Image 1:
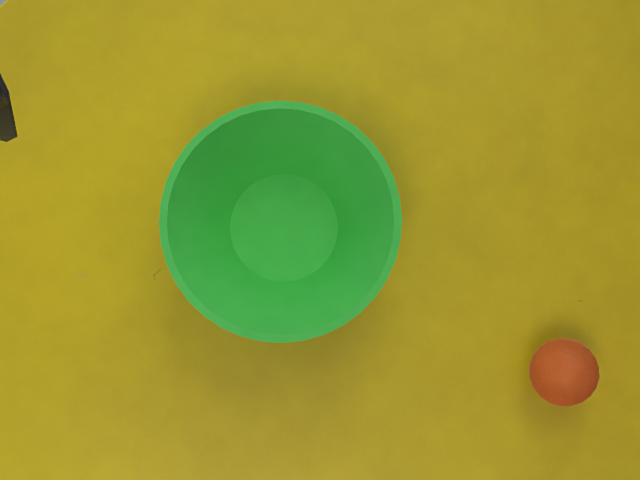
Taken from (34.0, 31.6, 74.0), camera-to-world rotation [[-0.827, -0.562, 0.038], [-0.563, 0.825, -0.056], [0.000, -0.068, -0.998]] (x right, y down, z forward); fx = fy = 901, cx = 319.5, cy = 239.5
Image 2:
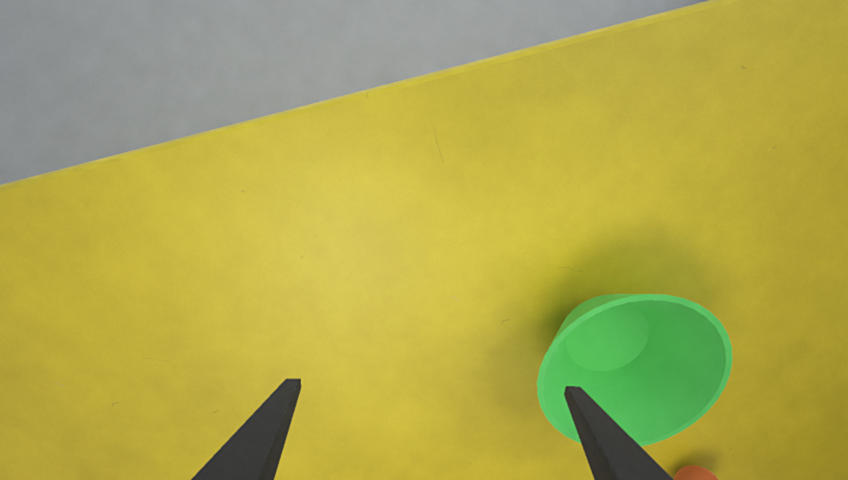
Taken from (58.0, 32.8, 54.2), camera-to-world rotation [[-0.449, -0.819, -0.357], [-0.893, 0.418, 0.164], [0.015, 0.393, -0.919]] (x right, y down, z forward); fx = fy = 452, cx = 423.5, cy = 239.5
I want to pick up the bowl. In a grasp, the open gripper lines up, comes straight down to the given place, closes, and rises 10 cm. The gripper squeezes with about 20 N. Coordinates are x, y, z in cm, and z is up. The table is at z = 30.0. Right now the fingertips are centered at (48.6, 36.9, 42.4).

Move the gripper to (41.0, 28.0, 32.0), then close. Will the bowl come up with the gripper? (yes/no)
no
